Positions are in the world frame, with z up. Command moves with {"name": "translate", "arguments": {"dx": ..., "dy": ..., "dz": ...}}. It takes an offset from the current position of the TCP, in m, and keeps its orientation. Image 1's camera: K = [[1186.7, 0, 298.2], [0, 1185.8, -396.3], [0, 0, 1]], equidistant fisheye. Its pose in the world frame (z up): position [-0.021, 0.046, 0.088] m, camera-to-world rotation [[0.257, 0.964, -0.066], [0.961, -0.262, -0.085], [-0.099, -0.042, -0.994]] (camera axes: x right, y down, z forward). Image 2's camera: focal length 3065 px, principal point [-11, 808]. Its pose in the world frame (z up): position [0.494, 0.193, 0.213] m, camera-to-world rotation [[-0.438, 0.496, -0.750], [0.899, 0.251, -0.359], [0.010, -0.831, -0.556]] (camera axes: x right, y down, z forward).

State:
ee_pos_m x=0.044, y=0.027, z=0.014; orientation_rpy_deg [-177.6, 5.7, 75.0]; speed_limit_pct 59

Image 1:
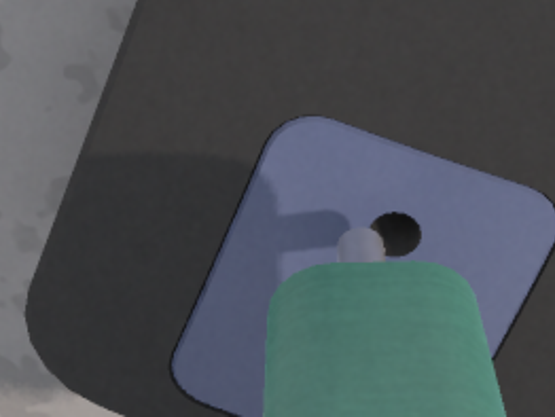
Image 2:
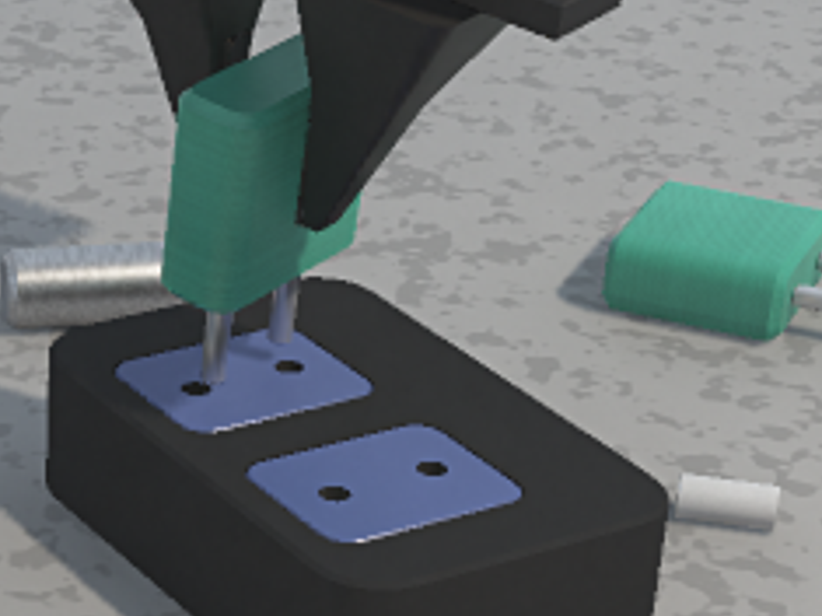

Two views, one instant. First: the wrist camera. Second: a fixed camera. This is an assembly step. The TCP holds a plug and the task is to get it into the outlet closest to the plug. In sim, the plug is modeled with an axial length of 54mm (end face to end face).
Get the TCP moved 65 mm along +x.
{"name": "translate", "arguments": {"dx": 0.065, "dy": 0.000, "dz": 0.000}}
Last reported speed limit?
59%
